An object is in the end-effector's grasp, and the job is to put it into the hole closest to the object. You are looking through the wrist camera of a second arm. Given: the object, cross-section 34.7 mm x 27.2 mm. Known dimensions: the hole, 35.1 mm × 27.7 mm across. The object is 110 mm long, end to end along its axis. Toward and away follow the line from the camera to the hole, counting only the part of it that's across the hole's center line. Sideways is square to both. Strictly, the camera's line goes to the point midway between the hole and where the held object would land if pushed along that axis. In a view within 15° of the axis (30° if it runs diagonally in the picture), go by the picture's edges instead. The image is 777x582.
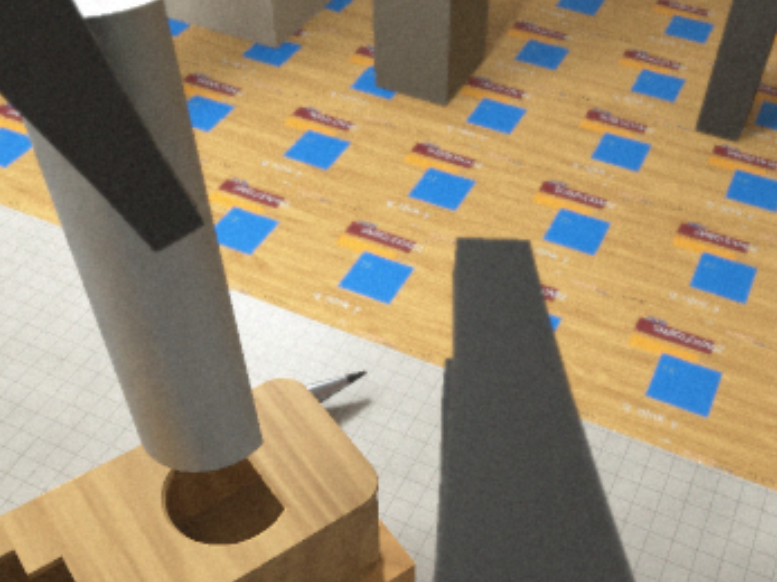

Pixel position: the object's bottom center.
(208, 419)

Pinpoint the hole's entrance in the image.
(227, 489)

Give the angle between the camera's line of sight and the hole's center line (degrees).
34.6°

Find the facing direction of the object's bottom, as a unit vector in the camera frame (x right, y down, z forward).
[0.01, 0.72, 0.70]

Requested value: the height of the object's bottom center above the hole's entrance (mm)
32 mm

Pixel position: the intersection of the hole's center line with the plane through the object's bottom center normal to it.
(208, 419)

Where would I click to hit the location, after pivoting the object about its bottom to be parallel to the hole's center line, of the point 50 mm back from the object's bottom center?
(169, 277)

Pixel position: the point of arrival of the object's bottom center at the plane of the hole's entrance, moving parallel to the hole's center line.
(228, 488)

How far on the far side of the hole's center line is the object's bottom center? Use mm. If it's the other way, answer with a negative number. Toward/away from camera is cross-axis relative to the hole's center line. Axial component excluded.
0

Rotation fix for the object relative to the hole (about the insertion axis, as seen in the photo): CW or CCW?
CCW

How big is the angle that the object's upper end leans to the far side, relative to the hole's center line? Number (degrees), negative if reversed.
6.2

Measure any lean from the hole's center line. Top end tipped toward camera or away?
away
